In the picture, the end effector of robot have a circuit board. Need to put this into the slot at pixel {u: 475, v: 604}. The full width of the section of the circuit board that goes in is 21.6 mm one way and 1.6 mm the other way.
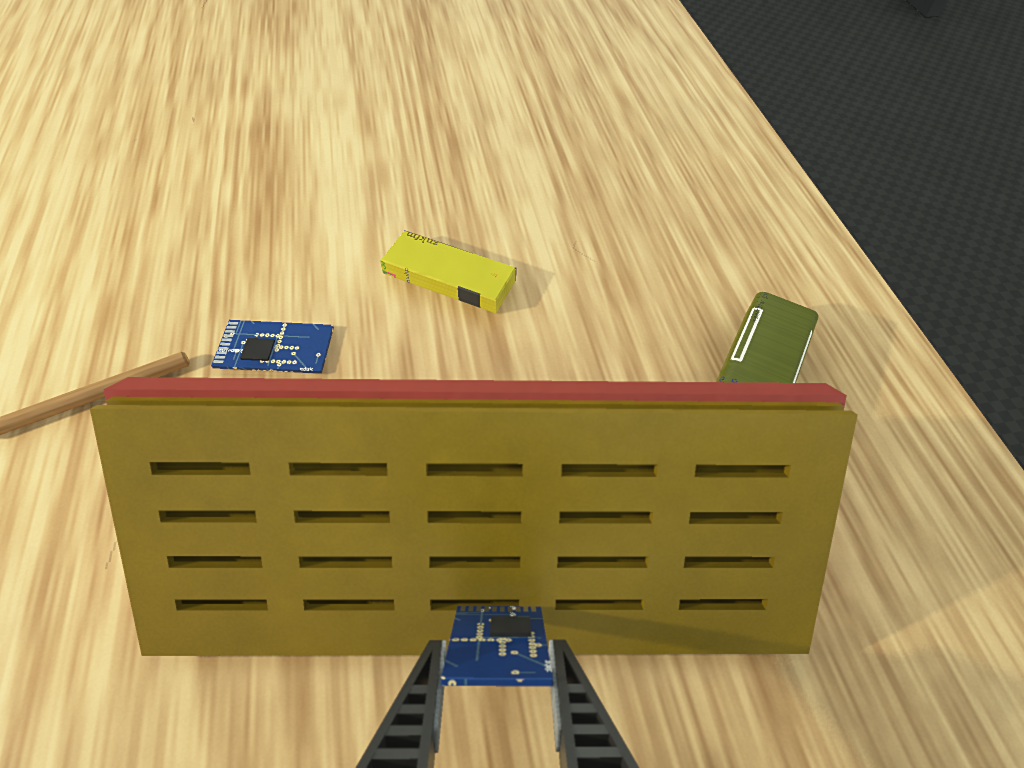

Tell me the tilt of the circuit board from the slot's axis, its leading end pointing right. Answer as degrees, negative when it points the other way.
1

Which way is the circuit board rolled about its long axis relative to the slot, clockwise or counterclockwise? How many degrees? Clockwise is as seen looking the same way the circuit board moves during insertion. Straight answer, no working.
0°

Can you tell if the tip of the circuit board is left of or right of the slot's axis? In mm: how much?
right, 6.3 mm

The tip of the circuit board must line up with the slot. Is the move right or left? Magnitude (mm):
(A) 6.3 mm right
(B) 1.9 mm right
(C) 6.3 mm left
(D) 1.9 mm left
C

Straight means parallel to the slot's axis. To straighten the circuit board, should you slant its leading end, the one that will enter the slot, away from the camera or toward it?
toward

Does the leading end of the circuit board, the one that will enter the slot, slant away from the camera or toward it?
away
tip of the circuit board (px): (499, 608)
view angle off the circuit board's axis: 19°
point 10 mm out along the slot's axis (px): (473, 631)
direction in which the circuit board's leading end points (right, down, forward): [-0.01, 0.02, 1.00]
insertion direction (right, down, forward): [-0.02, -0.30, 0.95]
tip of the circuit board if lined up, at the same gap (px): (474, 608)
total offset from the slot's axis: 6.3 mm
